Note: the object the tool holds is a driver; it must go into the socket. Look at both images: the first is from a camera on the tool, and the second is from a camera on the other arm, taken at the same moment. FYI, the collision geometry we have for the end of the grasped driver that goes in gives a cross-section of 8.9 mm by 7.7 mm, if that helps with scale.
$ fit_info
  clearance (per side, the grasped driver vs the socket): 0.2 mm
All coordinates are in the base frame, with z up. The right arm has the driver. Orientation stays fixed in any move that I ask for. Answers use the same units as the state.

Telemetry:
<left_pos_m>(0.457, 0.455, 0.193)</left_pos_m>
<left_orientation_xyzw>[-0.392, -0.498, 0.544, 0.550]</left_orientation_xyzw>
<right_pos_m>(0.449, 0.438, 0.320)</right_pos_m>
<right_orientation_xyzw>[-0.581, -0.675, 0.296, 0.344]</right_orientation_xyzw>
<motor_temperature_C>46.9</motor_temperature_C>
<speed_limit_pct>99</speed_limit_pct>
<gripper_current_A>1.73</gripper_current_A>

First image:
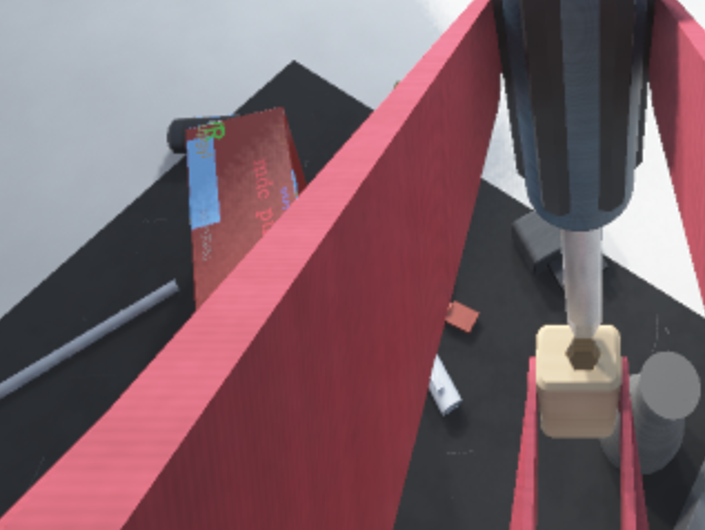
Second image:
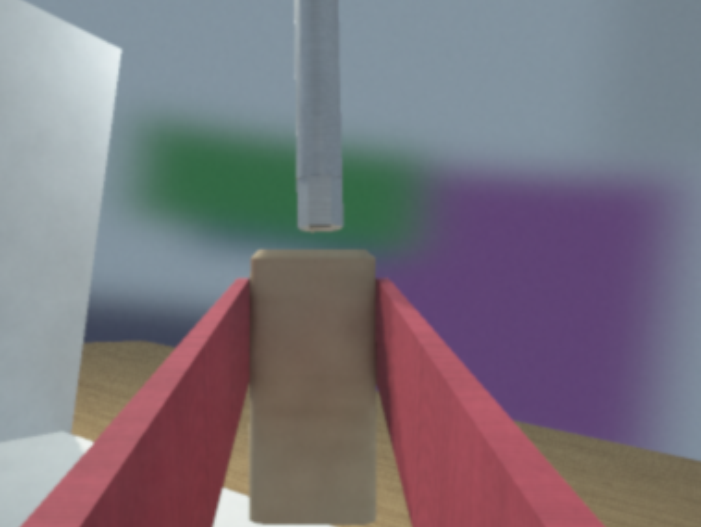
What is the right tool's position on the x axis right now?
0.449
